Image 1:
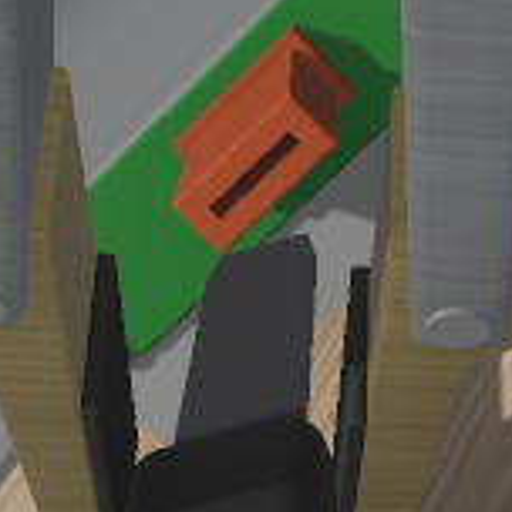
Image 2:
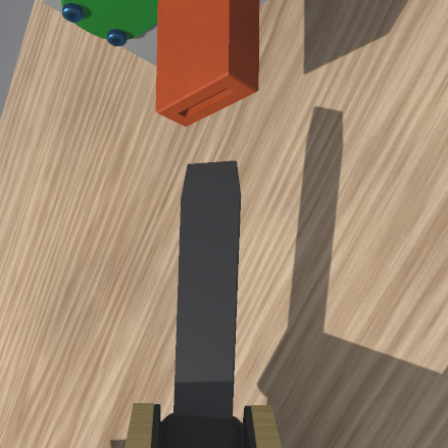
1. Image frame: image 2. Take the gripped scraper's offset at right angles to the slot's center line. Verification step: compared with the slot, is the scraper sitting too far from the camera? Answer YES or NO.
YES
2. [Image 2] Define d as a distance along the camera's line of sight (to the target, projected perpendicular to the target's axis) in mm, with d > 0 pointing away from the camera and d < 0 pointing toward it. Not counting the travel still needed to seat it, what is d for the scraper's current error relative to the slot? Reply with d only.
7.0
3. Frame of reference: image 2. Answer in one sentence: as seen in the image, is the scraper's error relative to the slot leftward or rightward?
Its error is rightward.
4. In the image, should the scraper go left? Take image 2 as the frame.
Yes
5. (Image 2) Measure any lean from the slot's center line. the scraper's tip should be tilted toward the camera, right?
no
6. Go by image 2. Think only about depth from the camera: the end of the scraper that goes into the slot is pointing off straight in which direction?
Toward the camera
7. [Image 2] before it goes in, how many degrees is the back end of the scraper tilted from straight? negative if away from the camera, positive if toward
-6°
